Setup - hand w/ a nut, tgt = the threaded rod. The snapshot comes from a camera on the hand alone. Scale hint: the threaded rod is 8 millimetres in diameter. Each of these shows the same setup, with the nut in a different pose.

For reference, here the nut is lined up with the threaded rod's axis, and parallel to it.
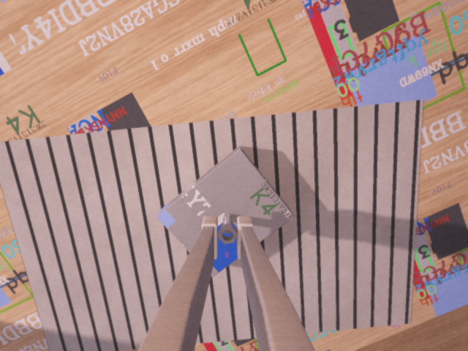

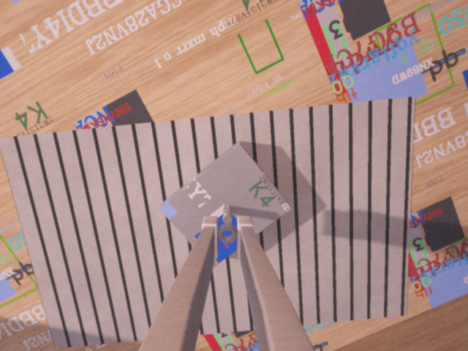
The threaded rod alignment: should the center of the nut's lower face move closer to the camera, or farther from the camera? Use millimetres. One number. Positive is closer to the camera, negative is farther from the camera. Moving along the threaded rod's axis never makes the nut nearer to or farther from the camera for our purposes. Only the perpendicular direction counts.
4.6
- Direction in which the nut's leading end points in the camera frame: [0.01, -0.24, 0.97]
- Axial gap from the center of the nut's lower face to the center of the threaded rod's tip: 11.7 mm

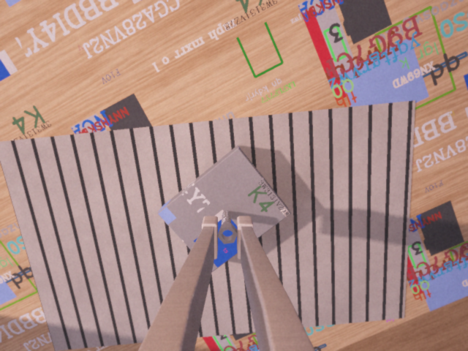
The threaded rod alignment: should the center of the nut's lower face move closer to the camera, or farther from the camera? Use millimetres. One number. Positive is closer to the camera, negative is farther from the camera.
0.0
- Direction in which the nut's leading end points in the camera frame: [0.00, -0.19, 0.98]
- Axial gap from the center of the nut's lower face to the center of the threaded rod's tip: 10.3 mm

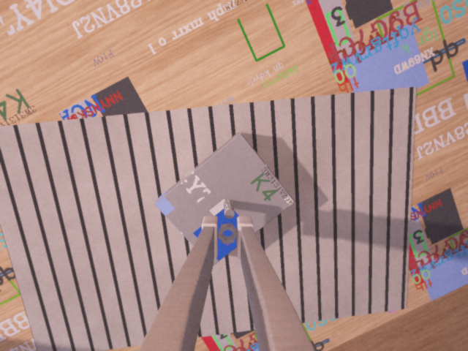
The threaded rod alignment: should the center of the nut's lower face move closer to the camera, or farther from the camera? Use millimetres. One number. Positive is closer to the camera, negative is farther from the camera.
13.0
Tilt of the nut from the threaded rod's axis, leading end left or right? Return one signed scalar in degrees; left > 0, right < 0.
-3
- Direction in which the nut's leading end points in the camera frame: [-0.01, -0.19, 0.98]
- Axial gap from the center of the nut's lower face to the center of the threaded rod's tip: 1.6 mm

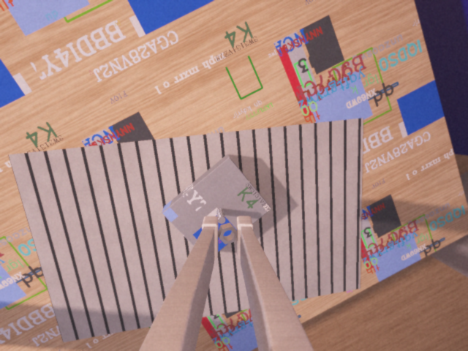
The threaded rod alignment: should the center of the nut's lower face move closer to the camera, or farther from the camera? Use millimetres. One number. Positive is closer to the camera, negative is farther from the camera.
-15.0
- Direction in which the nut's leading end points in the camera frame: [-0.27, -0.23, 0.93]
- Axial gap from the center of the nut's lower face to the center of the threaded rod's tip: 56.5 mm

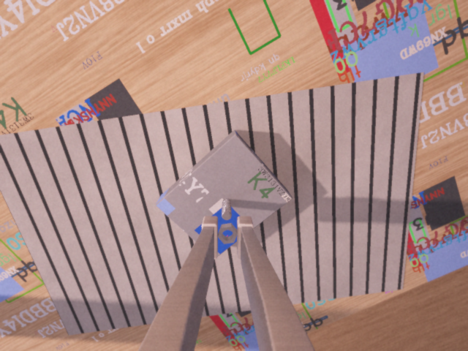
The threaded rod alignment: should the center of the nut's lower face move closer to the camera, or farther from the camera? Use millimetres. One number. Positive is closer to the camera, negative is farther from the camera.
8.5
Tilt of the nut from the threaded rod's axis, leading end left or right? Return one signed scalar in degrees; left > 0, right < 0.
-1
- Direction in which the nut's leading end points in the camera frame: [-0.01, -0.19, 0.98]
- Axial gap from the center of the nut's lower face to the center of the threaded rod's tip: 8.6 mm

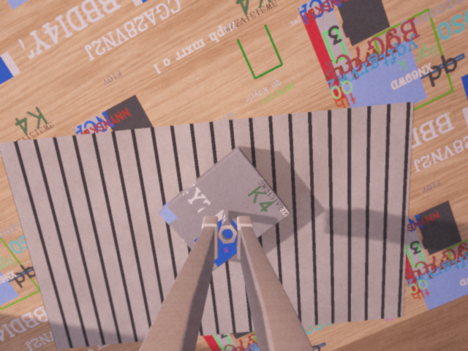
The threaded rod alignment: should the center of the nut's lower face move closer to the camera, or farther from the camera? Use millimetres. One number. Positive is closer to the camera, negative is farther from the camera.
0.1
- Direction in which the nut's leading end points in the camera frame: [0.09, 0.08, 0.99]
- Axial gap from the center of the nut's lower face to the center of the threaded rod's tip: 13.2 mm

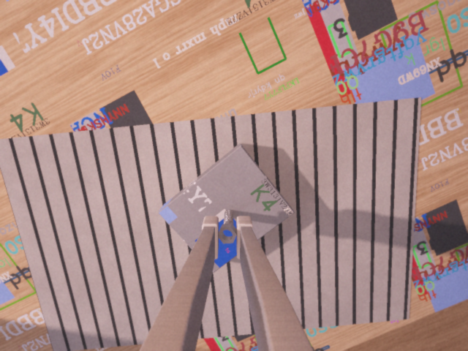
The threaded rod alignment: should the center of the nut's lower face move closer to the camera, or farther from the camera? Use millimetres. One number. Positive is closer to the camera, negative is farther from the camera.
2.4
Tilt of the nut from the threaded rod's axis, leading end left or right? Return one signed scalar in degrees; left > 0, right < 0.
-11
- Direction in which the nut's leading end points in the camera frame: [0.17, -0.18, 0.97]
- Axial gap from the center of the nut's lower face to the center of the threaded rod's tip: 6.3 mm
